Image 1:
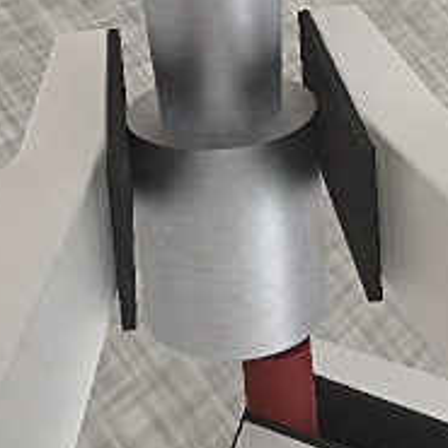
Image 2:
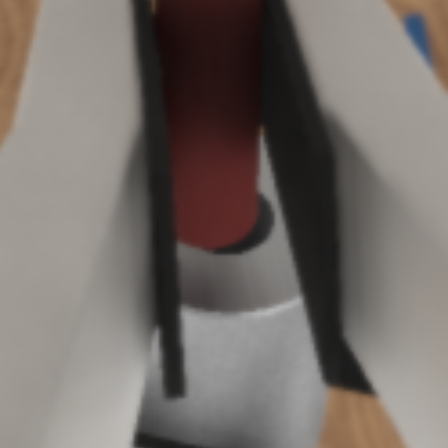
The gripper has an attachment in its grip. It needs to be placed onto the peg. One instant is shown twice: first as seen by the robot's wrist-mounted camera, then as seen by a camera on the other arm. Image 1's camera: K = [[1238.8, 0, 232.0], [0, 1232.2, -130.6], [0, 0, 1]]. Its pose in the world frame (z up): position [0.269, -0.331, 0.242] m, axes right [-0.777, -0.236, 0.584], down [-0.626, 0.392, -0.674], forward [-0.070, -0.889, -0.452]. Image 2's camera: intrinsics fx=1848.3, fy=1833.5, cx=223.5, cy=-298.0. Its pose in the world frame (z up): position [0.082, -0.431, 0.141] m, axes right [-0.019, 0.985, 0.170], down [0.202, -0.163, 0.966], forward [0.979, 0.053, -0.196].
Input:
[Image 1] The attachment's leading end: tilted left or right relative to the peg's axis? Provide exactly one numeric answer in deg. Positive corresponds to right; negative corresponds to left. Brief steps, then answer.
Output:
Leading end at [236, 307]
30 mm back along its center line: [215, 40]
If it were straight, that would be at [209, 46]
The difference has a component of 6.7 px right
At about 10.04 px/mm, that's 6.7 / 10.04 = 0.7 mm
Its tail end leans asin(0.7 / 30) = 1° that way, so its leading end points left
=> -1
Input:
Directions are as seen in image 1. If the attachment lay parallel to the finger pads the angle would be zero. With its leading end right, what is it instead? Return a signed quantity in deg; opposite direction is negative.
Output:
0
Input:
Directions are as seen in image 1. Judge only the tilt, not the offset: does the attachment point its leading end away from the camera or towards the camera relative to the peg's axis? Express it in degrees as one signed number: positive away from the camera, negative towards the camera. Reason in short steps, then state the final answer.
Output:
Leading end at [236, 307]
30 mm back along its center line: [215, 40]
If it were straight, that would be at [209, 46]
The difference has a component of 6.1 px away from the camera
At about 3.99 px/mm, that's 6.1 / 3.99 = 1.5 mm
Its tail end leans asin(1.5 / 30) = 3° that way, so its leading end points towards the camera
=> -3
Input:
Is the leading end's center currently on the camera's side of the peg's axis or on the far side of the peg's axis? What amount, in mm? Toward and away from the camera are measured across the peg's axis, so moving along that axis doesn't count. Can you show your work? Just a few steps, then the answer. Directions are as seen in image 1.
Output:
Image 1: leading end at [236, 307], peg at [274, 337]
Image 2: leading end at [224, 216], peg at [207, 209]
Let g be the gap along the axis, d the offset away from image 1's camera, and s the offset to the right in image 1
s ≈ -3.8 mm
In image 1 it looks 3.3 mm out along the axis: 0.81 g + 0.59 d + 0.01 s = 3.3
In image 2 it looks 1.3 mm across the axis (right is positive): -0.99 d - 0.17 s = 1.3
Solving: g = 4.6 mm, d = -0.7 mm
=> camera's side, 0.7 mm
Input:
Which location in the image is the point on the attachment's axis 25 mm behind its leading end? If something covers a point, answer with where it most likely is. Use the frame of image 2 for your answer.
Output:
[205, 424]
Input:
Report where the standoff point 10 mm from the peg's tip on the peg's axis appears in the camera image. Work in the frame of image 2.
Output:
[207, 299]
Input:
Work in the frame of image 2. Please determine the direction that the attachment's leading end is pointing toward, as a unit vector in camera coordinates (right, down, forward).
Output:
[0.06, -0.85, -0.52]
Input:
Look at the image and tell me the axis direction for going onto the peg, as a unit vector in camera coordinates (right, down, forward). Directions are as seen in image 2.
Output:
[0.01, -0.85, -0.53]
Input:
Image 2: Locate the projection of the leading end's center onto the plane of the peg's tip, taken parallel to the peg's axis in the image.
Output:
[224, 173]
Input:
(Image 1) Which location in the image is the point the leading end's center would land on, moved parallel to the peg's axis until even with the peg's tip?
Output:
[240, 345]
